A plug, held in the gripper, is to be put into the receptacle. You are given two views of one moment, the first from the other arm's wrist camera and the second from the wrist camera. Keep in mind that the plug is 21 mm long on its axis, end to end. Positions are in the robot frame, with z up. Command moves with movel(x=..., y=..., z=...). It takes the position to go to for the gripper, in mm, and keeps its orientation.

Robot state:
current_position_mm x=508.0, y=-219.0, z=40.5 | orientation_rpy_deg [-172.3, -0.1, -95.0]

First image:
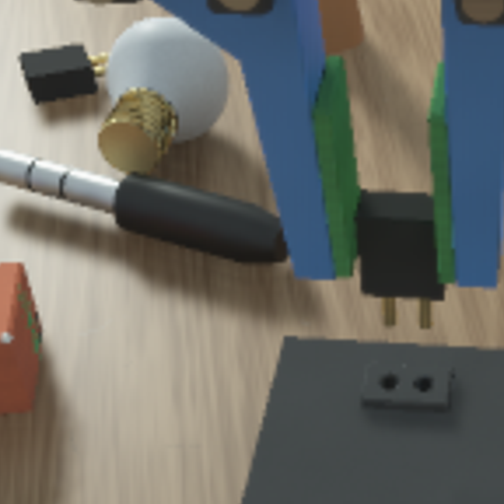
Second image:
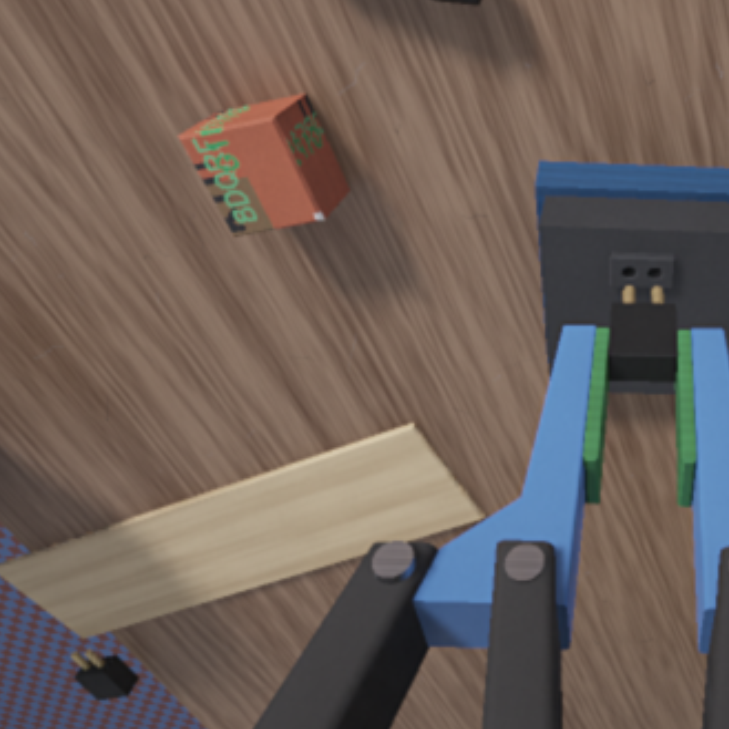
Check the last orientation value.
[-172.3, -0.1, -95.0]
